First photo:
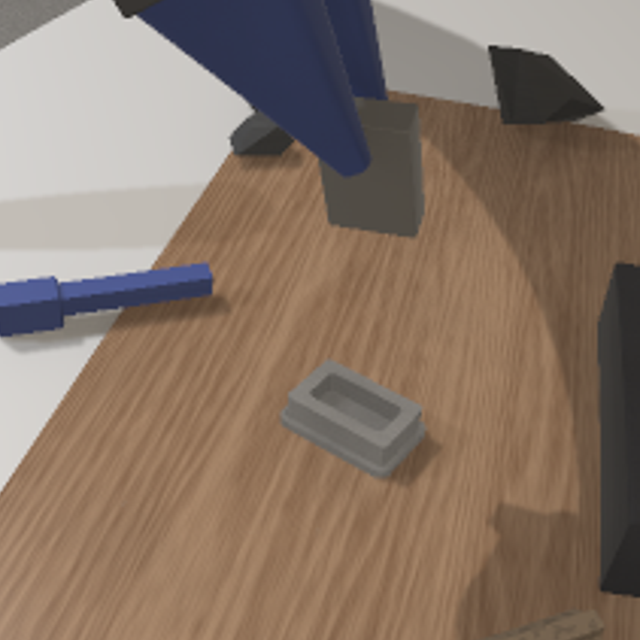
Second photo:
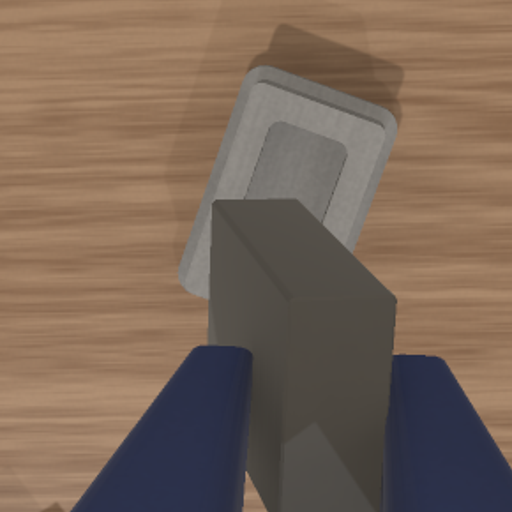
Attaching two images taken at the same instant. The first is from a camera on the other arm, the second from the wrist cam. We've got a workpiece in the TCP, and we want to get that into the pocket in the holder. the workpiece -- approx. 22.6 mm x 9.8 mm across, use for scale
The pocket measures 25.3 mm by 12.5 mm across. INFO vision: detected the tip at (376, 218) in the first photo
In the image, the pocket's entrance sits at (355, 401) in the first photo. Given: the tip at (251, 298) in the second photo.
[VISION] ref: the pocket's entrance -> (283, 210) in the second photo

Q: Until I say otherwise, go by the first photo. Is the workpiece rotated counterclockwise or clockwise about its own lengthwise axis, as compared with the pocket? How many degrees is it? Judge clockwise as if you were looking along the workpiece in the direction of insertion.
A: Counterclockwise, 17.3 degrees
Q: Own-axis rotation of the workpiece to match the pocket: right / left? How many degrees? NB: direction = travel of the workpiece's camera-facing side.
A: Left, 17.3 degrees
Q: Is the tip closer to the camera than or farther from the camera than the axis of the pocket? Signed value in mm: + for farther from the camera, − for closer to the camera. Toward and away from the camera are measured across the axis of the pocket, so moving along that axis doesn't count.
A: 0.5
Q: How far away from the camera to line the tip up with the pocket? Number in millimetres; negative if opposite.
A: -0.5
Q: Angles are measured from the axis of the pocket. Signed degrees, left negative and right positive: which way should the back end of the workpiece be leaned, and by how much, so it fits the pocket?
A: +8.4°
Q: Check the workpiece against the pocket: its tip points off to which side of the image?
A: Right
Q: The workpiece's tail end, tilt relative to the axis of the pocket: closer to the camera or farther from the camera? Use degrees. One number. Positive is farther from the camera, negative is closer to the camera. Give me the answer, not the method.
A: -15.3
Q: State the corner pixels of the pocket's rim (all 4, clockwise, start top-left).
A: (307, 394), (332, 371), (403, 408), (380, 433)
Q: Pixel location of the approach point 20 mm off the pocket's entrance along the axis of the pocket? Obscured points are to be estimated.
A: (362, 348)
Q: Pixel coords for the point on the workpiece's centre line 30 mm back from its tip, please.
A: (366, 128)
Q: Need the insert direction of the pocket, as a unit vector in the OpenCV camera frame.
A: [-0.02, 0.82, 0.58]
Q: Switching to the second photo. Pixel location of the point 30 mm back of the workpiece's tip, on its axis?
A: (322, 397)
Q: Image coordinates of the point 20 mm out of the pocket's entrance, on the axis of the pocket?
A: (276, 232)
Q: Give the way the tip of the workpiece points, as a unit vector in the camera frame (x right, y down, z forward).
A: [-0.25, -0.33, 0.91]
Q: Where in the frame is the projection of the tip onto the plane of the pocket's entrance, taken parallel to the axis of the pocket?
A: (280, 211)
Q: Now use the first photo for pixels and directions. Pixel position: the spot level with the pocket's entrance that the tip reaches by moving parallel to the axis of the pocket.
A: (355, 400)
